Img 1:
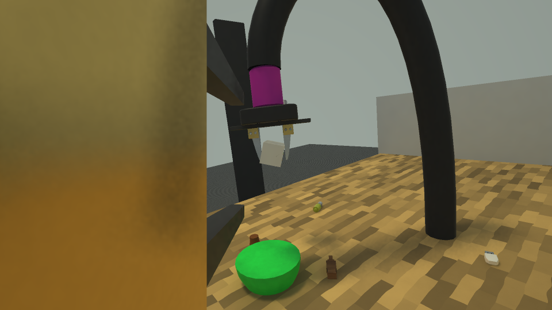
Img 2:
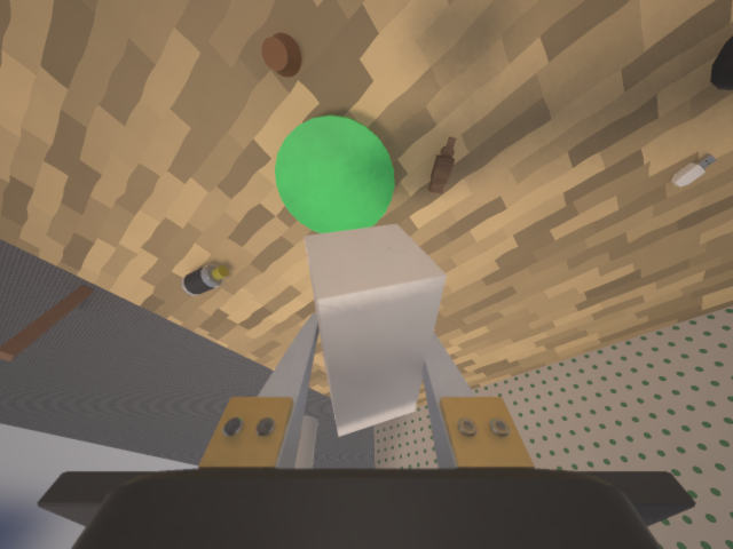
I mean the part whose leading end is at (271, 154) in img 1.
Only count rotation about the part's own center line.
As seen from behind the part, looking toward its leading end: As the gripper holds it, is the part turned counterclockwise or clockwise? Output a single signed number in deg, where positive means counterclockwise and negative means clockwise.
+17
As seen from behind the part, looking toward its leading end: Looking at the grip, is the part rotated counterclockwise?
yes
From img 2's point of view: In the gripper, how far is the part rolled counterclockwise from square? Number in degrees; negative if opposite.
+17
